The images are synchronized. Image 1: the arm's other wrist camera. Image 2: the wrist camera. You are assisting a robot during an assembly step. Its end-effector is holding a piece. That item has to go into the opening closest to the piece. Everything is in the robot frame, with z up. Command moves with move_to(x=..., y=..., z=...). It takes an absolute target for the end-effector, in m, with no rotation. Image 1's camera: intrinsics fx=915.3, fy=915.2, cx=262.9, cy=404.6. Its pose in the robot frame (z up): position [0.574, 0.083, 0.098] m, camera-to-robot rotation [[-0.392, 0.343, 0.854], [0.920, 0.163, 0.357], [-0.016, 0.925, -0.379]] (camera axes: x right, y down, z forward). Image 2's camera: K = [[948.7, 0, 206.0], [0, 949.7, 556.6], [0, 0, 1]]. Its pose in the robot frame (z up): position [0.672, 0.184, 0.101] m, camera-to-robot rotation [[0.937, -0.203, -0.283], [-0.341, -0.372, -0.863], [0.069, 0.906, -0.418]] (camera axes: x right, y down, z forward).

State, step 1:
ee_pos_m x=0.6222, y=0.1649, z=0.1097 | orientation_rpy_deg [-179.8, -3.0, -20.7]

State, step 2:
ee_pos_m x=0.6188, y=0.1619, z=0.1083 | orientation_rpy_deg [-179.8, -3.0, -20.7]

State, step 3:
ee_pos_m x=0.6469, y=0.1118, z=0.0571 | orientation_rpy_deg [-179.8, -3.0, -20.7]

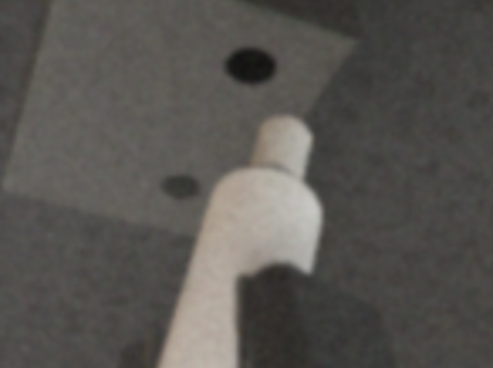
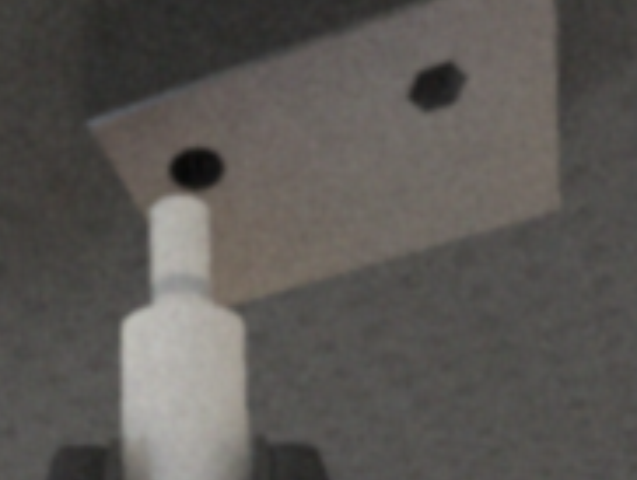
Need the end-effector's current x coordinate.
0.6469

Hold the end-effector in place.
move_to(x=0.6469, y=0.1118, z=0.0571)

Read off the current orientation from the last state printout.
[-179.8, -3.0, -20.7]

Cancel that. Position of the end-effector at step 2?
x=0.6188, y=0.1619, z=0.1083
